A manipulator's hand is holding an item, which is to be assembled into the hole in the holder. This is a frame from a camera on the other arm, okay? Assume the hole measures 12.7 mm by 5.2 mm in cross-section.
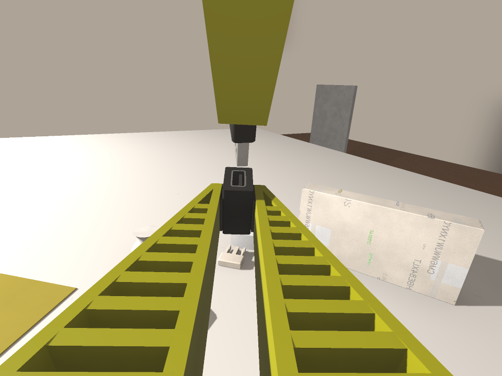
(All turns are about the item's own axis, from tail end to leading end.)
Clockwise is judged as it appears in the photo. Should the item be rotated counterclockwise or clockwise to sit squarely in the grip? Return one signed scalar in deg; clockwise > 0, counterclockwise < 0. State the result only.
+7.0
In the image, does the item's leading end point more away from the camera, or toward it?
Away
